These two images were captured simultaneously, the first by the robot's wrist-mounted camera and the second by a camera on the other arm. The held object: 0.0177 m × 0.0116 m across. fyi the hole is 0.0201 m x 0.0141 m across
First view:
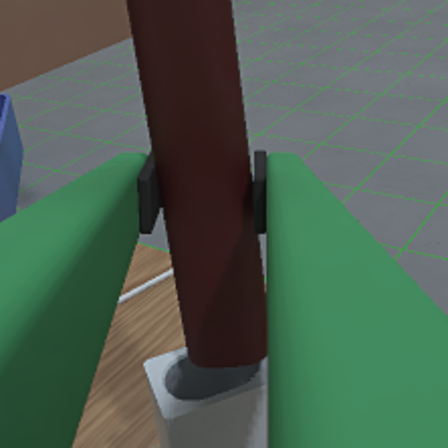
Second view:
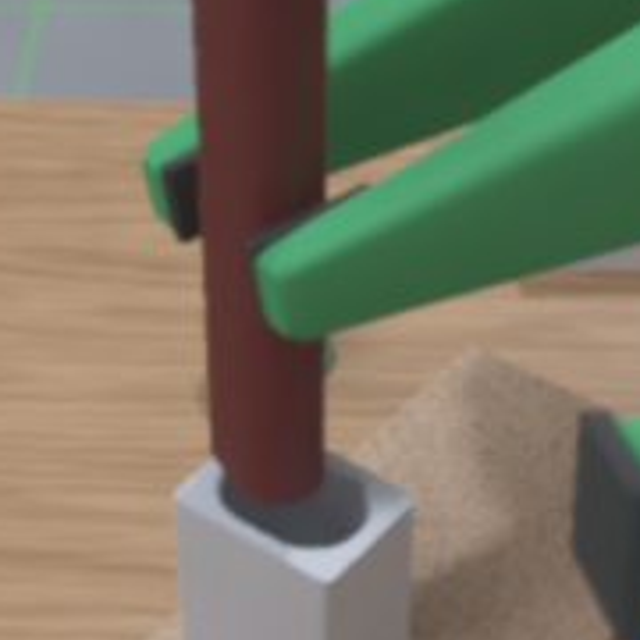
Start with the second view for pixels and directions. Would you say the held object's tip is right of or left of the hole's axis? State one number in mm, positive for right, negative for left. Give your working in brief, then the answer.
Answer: Lower end at (266, 458), hole at (293, 496)
Gap along the axis ≈ 3.8 mm
Pushed straight in, it lands at (267, 480)
Its miss has a component of 26.1 px left
Scale that way ≈ 7.88 px/mm
Offset = 26.1 / 7.88 = 3.3 mm
=> -3.3
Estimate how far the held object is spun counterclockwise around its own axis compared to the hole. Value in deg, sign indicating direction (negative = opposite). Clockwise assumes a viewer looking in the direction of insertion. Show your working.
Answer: Across its lower end, its midline runs from (226, 474) to (306, 443)
Matched to the hole, that would run from (238, 484) to (294, 434)
So it's rolled about 23° clockwise
=> -23
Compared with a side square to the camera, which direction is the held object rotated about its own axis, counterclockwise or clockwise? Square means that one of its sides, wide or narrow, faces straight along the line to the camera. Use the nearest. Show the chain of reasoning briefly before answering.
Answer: Across its lower end, its midline runs from (226, 474) to (306, 443)
Square to the camera, that would run from (220, 459) to (313, 458)
So it's rolled about 29° counterclockwise
=> counterclockwise
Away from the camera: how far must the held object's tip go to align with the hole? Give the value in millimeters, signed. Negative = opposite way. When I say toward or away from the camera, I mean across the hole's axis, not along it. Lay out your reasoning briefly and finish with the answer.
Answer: The second view: lower end at (266, 458), hole at (293, 496)
The first view: lower end at (229, 348), hole at (211, 369)
Let g be the gap along the axis, d the offset away from the second view's camera, and s the offset to the right in the second view
s ≈ -3.3 mm
In the second view it looks 4.7 mm out along the axis: 0.72 g + 0.7 d + 0.01 s = 4.7
In the first view it looks 3.4 mm out along the axis: 0.77 g - 0.41 d - 0.49 s = 3.4
Solving: g = 3.8 mm, d = 2.8 mm
=> -2.8
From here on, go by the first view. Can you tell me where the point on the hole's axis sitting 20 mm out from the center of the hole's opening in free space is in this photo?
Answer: (198, 288)
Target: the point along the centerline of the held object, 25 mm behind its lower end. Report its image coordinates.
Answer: (214, 244)
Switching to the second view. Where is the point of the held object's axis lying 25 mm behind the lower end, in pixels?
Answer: (264, 304)
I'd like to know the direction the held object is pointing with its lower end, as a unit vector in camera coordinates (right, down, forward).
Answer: [0.04, 0.76, 0.64]
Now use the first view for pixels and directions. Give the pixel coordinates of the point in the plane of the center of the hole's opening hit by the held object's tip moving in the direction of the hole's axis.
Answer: (231, 362)
